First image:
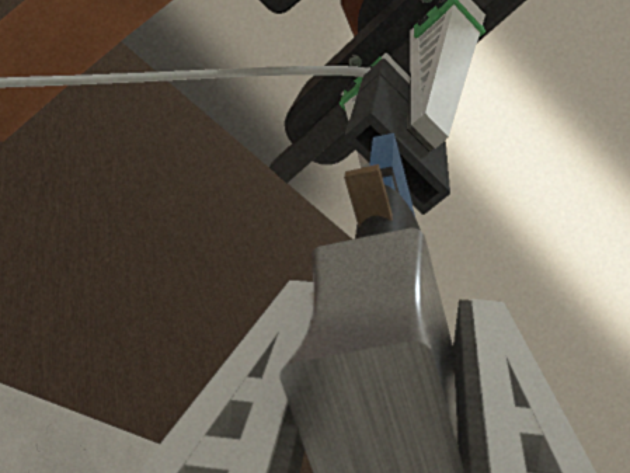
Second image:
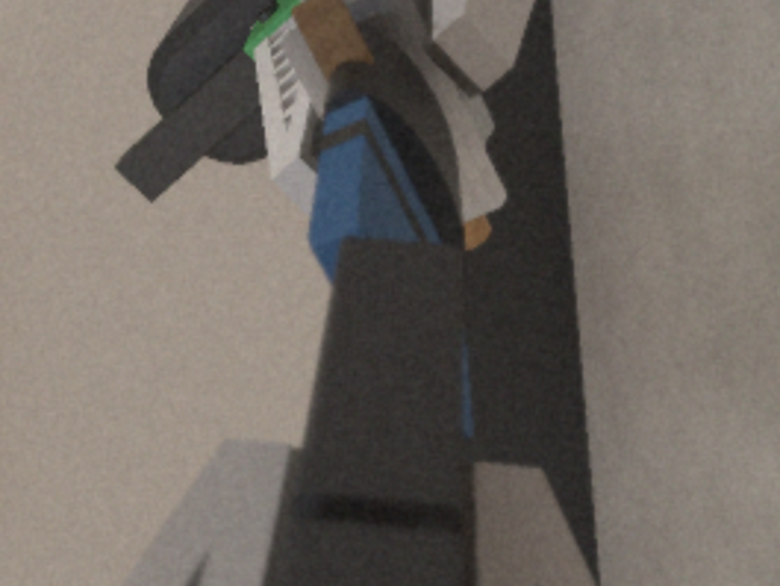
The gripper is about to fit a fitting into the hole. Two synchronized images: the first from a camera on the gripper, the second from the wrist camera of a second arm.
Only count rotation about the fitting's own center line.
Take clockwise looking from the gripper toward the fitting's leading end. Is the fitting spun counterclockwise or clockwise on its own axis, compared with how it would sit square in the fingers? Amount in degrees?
Counterclockwise, 18 degrees
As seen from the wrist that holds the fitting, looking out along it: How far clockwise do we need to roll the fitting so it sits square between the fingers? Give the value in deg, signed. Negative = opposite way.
18
